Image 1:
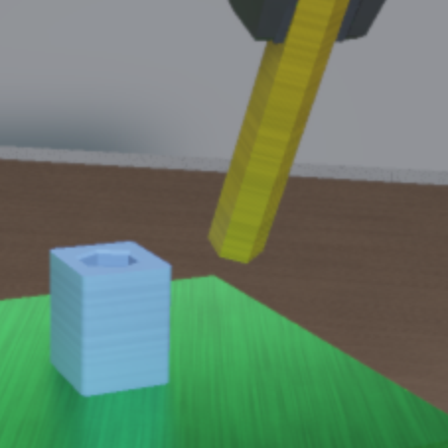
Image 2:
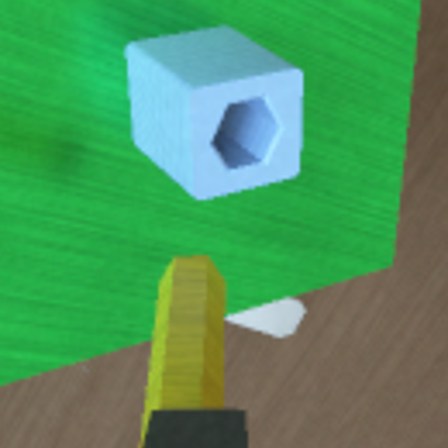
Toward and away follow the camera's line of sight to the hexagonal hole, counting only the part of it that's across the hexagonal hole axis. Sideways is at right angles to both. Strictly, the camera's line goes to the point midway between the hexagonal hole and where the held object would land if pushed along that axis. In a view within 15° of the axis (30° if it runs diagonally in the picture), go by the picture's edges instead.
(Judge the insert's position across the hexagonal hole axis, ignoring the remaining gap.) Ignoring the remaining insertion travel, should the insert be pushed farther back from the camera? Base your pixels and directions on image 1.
Yes.
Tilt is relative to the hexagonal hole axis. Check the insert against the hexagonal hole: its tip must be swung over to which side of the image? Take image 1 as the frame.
Right
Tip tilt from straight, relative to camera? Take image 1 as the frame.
27° away from the camera.
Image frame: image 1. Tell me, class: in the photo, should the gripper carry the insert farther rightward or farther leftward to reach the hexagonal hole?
It should carry it farther leftward.
